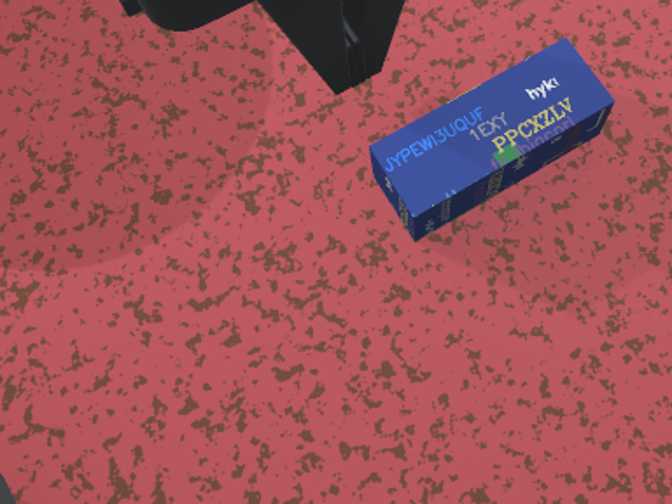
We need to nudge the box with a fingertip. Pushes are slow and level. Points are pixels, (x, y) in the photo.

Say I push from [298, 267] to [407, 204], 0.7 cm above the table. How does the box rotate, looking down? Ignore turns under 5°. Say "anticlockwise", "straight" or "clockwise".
straight
